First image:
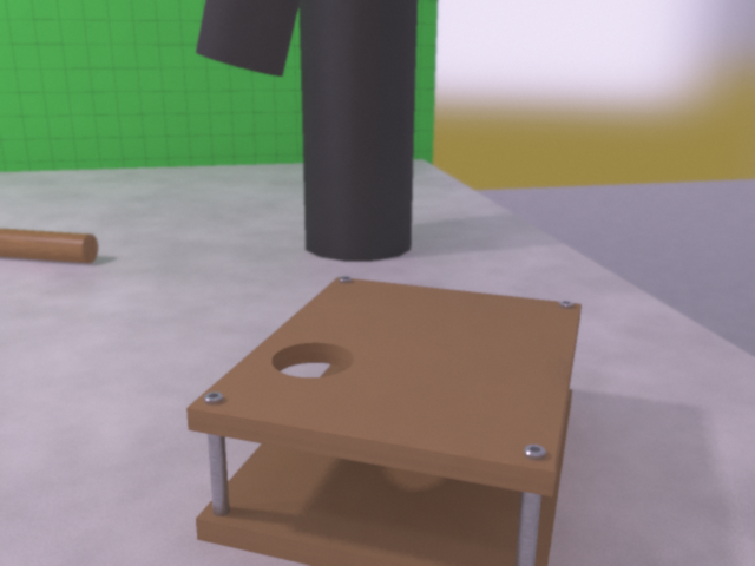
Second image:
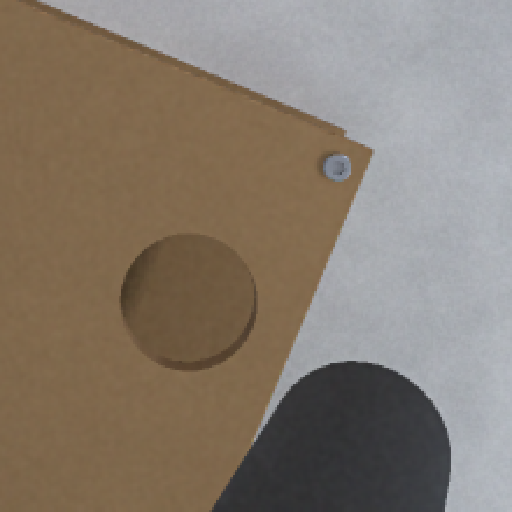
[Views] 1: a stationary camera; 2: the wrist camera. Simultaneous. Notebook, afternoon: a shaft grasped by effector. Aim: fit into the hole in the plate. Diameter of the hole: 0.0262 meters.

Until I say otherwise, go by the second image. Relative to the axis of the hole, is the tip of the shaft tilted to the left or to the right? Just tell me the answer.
right
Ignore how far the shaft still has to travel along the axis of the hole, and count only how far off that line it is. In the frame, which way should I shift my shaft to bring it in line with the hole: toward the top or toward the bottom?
top
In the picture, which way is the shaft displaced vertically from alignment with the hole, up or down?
Down
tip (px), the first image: (239, 64)
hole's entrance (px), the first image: (313, 359)
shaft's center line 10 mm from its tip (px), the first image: (247, 27)
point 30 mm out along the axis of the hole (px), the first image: (311, 269)
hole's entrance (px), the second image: (188, 302)
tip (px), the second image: (358, 453)
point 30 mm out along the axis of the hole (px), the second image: (196, 338)
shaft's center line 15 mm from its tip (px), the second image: (345, 487)
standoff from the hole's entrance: 90.0 mm
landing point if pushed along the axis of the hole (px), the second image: (286, 309)
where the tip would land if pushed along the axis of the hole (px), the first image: (254, 359)
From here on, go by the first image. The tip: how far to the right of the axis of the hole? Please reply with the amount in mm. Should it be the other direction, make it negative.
-18.5
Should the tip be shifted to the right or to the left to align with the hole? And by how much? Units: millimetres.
18.5 mm right
